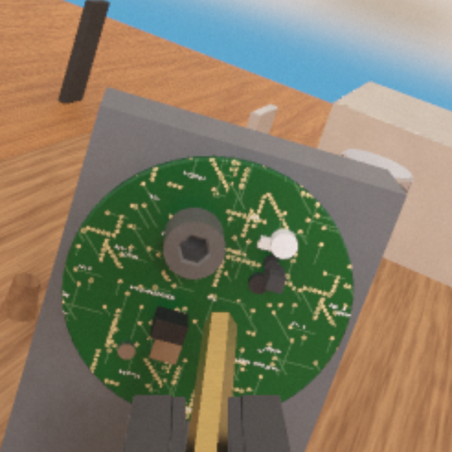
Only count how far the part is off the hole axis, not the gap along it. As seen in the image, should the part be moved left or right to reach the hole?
Left
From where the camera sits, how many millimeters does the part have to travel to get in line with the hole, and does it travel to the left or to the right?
5 mm, to the left
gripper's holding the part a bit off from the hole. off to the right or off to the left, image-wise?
to the right
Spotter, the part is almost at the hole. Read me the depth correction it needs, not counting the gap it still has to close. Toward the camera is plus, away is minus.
+1 mm
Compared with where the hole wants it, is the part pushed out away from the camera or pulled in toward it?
Pushed out
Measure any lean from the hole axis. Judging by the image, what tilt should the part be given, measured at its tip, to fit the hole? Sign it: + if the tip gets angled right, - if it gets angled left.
-6.1°
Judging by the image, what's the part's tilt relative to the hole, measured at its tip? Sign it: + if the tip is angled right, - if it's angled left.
6.1°
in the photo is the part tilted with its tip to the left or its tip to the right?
right
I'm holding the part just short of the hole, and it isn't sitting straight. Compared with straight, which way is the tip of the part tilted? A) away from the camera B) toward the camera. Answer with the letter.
B
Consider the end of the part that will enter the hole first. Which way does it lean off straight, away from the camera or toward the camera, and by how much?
Toward the camera, 1.8°
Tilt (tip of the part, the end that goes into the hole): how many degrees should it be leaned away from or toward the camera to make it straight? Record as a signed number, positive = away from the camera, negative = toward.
1.8°
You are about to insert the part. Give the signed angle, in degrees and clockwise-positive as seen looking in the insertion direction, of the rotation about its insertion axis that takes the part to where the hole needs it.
+17.5°
